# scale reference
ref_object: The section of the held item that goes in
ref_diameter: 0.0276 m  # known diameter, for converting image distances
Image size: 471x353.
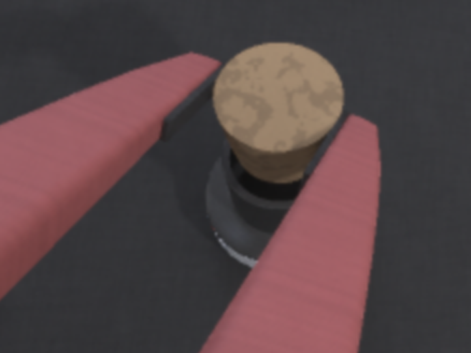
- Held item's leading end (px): (282, 141)
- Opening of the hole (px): (283, 154)
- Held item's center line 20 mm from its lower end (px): (281, 115)
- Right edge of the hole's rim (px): (333, 150)
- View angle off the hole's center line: 19 degrees
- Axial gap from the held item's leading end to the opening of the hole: 0.006 m
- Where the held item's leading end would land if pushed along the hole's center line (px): (283, 148)
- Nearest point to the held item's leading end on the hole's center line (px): (282, 147)
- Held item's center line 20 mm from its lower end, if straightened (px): (280, 115)

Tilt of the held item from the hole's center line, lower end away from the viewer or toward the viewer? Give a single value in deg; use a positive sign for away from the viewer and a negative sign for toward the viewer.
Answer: -1

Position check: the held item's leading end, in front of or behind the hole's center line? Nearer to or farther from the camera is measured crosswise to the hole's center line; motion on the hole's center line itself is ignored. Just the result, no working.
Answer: Behind

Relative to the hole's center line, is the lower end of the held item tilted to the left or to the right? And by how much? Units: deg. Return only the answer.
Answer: 0 degrees
